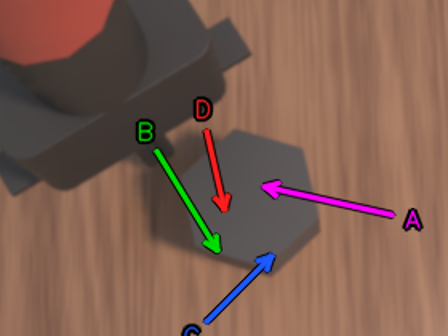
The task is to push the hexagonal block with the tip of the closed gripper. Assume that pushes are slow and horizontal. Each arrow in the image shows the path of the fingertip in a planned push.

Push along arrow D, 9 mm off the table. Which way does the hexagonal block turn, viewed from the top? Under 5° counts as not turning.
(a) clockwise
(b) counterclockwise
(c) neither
b
